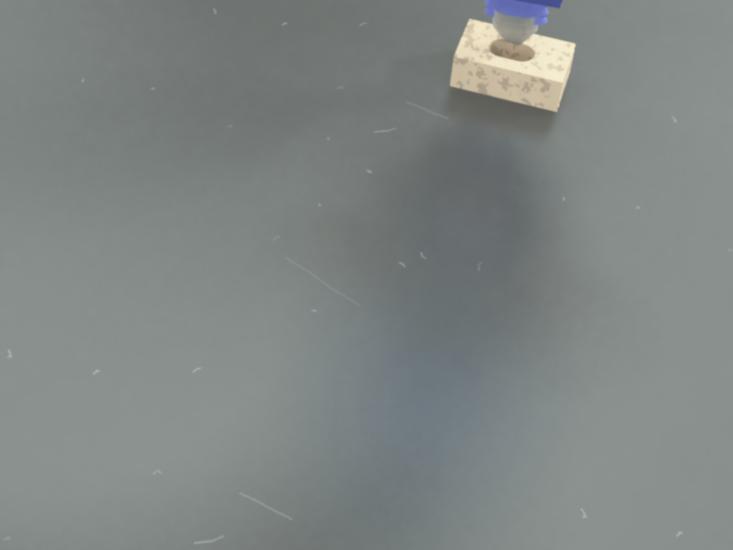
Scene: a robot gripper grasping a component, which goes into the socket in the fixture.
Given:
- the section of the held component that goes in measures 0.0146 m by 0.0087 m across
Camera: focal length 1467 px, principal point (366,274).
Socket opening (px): (511,50)
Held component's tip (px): (513,39)
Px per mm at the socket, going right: 3.1
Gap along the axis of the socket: 3 mm
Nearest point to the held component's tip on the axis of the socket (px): (512,43)
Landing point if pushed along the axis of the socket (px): (512,46)
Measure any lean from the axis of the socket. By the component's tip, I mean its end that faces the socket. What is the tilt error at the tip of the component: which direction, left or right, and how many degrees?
Right, 4°
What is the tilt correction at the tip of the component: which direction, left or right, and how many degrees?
Left, 4°
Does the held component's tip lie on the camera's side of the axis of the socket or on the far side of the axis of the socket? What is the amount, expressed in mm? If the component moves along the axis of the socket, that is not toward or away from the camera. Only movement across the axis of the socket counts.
2 mm to the far side
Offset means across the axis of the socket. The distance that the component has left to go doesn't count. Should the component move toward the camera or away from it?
toward
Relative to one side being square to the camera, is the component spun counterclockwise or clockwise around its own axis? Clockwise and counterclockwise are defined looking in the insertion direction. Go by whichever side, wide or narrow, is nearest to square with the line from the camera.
Clockwise
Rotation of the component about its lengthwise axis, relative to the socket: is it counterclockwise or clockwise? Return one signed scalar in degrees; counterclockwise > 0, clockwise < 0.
-1
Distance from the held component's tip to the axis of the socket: 2 mm
